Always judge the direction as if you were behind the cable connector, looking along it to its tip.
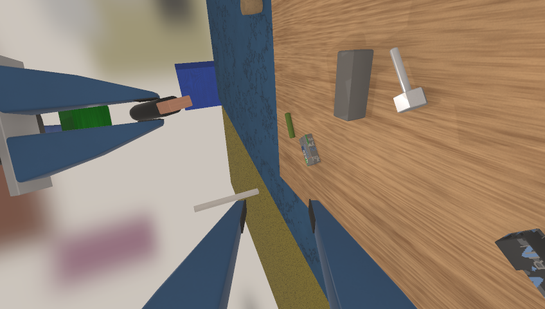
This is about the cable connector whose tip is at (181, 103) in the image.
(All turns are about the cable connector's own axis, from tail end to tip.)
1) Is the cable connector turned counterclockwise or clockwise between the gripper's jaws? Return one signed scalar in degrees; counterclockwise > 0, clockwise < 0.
-15
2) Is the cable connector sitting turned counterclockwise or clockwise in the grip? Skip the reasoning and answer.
clockwise
